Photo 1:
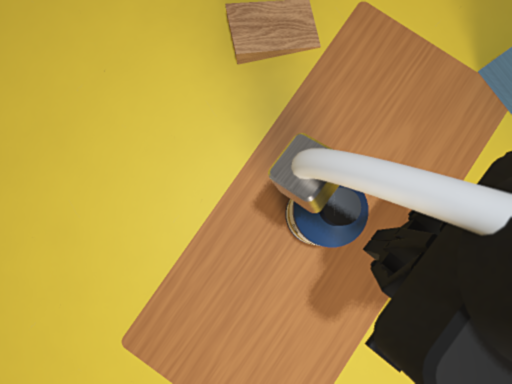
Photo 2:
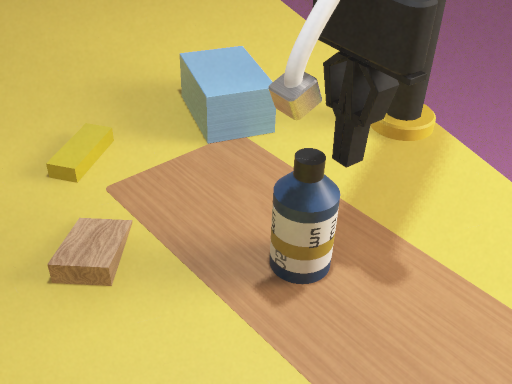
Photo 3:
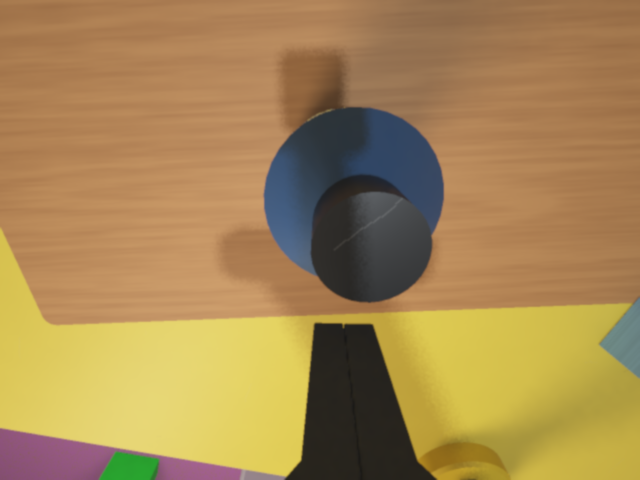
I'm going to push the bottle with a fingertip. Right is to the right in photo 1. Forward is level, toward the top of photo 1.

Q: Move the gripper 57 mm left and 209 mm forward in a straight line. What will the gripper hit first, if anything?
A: The bottle
